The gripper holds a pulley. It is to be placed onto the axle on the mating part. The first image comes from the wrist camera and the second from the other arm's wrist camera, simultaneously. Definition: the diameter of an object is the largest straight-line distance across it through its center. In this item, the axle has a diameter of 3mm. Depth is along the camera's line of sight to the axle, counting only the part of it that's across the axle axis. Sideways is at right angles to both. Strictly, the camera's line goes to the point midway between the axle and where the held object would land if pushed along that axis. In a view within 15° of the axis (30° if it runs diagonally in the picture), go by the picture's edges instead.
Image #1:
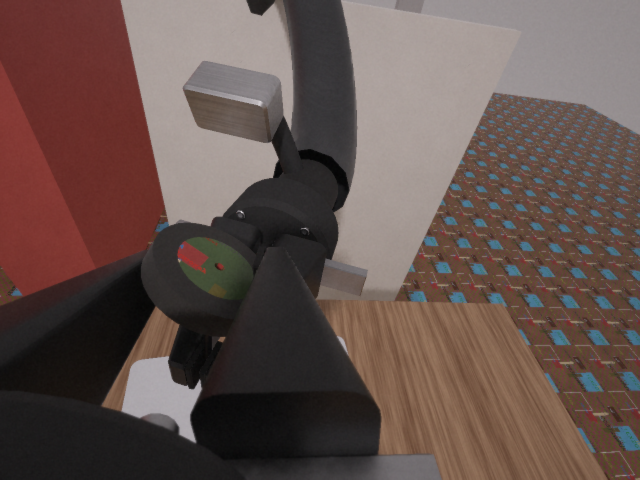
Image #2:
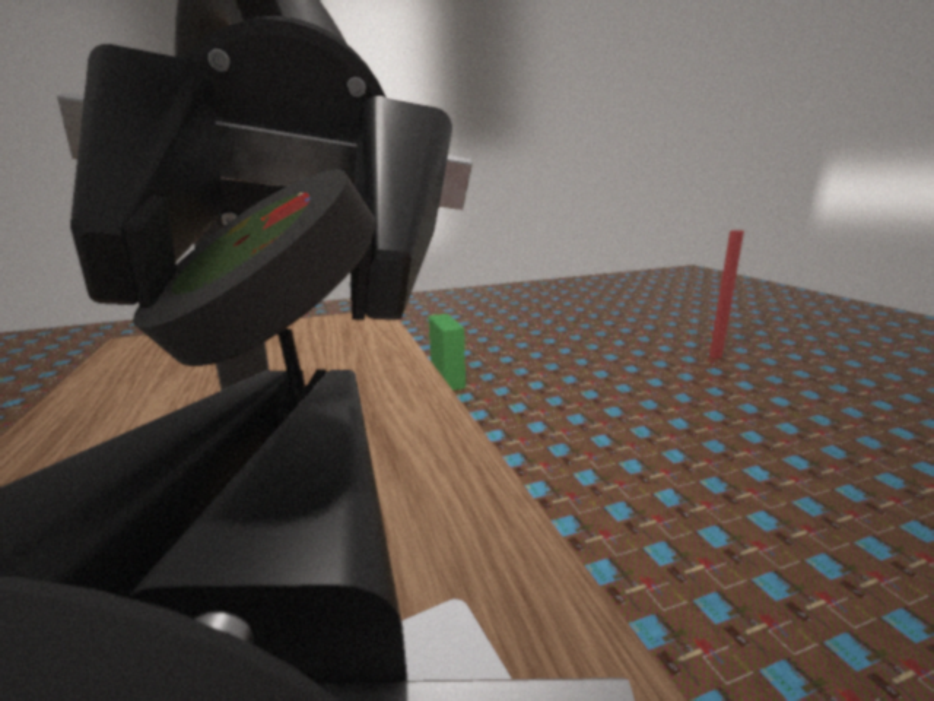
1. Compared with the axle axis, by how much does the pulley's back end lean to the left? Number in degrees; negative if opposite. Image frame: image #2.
27
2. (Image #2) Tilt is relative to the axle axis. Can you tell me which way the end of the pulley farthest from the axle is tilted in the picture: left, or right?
Left
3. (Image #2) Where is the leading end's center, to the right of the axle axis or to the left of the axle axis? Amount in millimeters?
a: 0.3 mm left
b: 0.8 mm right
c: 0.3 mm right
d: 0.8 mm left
b
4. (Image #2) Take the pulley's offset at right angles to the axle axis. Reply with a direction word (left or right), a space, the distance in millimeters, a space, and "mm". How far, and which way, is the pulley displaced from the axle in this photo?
right 0.8 mm
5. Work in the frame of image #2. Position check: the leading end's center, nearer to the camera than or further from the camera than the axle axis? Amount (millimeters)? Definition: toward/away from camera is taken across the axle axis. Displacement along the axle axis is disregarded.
4.4 mm nearer
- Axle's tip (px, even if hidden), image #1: (207, 321)
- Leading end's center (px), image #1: (206, 285)
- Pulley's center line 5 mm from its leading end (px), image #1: (213, 275)
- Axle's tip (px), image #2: (284, 331)
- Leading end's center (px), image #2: (278, 282)
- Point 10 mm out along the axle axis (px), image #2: (274, 286)
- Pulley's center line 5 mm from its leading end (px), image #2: (259, 260)
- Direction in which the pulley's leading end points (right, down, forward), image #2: [0.44, 0.68, 0.58]
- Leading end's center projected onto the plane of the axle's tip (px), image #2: (291, 341)
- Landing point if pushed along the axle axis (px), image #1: (206, 312)
